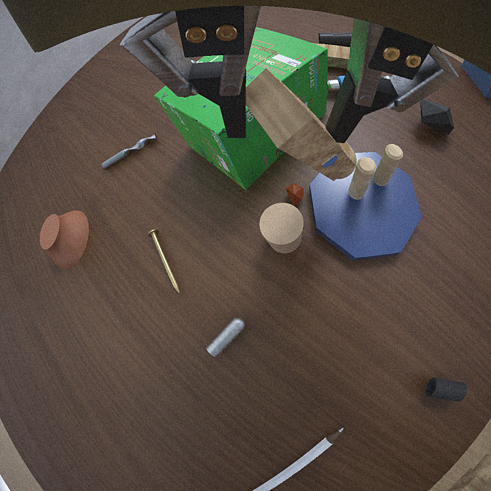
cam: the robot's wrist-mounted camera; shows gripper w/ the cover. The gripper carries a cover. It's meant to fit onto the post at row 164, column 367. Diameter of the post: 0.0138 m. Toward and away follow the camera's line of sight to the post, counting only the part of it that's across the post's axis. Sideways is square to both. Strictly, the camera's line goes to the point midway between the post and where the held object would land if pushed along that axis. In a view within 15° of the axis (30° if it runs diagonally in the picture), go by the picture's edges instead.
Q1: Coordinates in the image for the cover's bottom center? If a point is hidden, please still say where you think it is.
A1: [338, 161]

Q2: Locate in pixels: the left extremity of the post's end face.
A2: [360, 161]

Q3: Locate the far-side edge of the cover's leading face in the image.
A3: [341, 143]

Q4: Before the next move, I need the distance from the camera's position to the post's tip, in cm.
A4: 17.9 cm

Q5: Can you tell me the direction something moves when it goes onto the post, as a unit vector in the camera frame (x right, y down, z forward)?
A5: [0.22, 0.25, 0.94]

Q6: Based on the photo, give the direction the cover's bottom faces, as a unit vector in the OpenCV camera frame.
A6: [0.59, -0.05, 0.81]

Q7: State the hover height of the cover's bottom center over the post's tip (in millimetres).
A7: 5.7

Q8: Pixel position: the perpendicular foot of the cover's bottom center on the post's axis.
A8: [368, 159]

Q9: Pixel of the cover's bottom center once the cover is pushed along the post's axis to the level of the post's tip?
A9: [338, 165]

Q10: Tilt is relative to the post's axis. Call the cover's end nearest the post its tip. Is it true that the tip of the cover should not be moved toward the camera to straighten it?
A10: No

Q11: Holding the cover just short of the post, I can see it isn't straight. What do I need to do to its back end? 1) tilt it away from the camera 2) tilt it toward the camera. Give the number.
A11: 1

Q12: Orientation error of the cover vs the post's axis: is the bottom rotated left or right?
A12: Right

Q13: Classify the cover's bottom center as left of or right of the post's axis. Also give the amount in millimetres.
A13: 18.7 mm left

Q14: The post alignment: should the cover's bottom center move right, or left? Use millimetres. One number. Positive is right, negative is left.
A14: 18.7

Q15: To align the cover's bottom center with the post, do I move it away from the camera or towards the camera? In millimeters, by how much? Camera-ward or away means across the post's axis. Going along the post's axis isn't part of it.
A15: 8.9 mm away

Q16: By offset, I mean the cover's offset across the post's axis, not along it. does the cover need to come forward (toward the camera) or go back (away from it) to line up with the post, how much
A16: back, 8.9 mm
